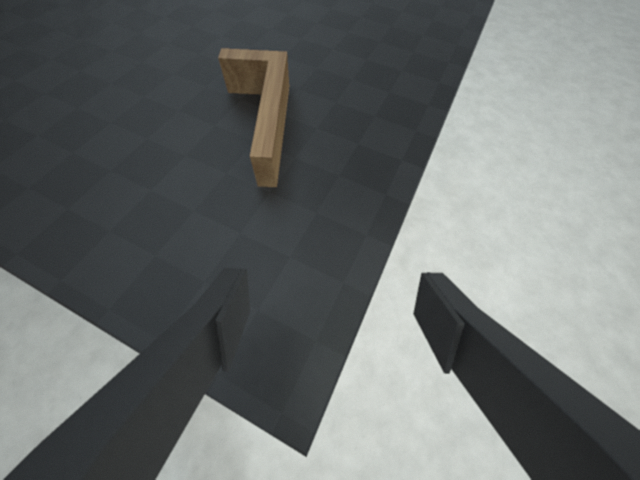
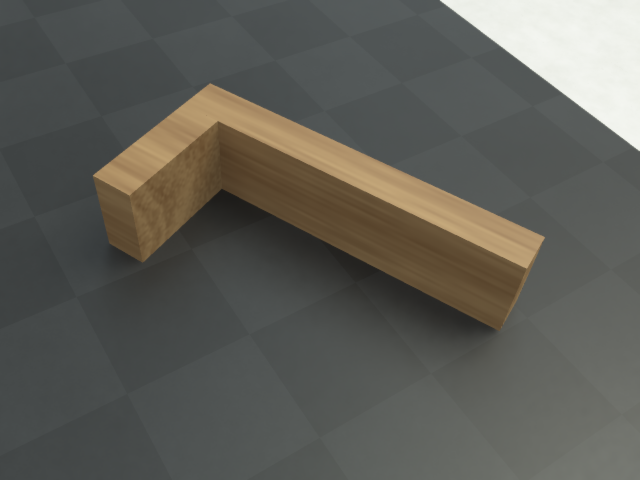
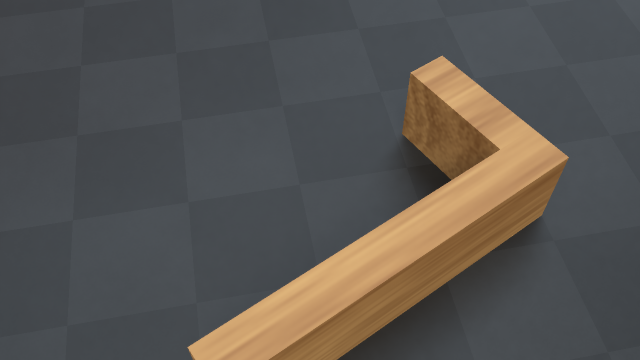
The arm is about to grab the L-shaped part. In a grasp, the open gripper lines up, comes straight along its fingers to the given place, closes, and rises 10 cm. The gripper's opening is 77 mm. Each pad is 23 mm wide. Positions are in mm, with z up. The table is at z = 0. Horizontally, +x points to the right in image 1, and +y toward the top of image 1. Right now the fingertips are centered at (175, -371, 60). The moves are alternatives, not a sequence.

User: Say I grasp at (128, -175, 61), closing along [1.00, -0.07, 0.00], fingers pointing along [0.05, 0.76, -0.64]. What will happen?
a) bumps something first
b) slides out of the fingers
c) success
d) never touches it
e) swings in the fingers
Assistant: d

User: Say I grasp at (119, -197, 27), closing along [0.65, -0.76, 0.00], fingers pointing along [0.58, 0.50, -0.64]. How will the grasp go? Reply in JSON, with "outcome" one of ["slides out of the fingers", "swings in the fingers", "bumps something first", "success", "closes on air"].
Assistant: {"outcome": "bumps something first"}

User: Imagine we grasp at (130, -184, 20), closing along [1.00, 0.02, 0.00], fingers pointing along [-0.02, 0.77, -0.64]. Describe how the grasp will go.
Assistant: It's held firmly, and lifts cleanly.
